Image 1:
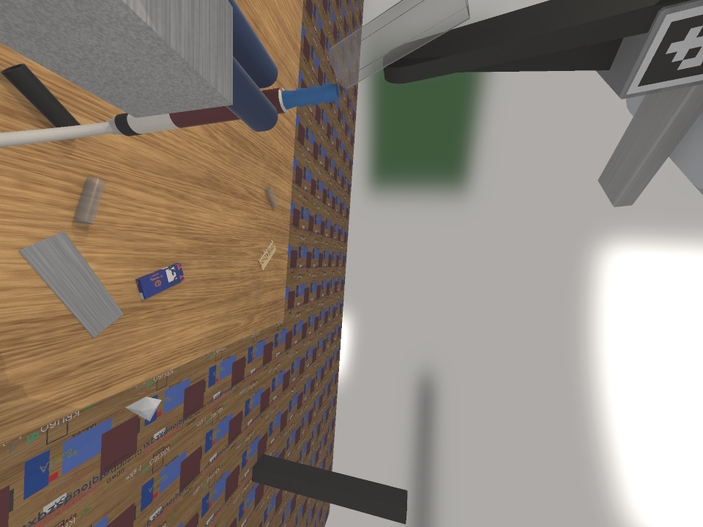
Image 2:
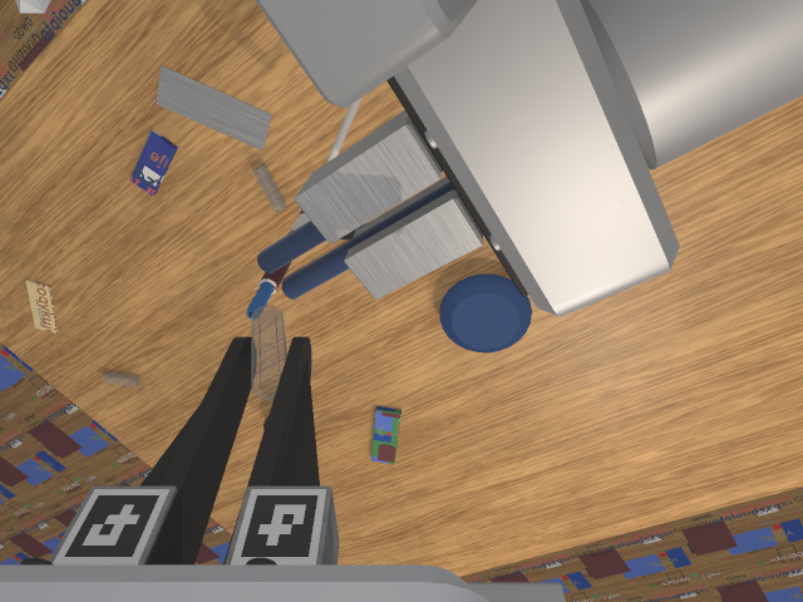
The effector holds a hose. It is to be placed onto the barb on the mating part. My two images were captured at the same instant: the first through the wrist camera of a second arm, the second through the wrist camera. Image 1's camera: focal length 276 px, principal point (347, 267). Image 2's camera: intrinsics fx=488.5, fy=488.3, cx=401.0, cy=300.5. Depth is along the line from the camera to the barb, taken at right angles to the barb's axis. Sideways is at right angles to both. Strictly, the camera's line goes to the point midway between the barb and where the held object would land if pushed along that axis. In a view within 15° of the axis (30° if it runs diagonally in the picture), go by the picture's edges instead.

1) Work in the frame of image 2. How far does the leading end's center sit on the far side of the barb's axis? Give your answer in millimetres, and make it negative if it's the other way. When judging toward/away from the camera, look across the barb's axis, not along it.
-3.2

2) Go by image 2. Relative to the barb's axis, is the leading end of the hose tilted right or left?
Left
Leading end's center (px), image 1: (338, 69)
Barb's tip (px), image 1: (337, 91)
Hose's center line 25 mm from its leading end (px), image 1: (429, 12)
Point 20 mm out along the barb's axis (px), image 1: (407, 80)
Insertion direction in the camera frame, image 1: [-0.97, 0.00, 0.24]
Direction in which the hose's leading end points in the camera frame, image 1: [-0.86, 0.18, 0.48]
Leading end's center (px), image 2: (267, 317)
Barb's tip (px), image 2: (252, 314)
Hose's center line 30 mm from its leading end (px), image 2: (270, 380)
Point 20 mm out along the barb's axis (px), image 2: (230, 354)
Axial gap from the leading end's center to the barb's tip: 1.6 mm
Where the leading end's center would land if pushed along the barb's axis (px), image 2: (268, 314)
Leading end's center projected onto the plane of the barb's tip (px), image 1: (333, 70)

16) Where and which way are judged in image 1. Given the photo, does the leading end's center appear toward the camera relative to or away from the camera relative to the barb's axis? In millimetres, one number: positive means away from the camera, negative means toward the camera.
-2.4
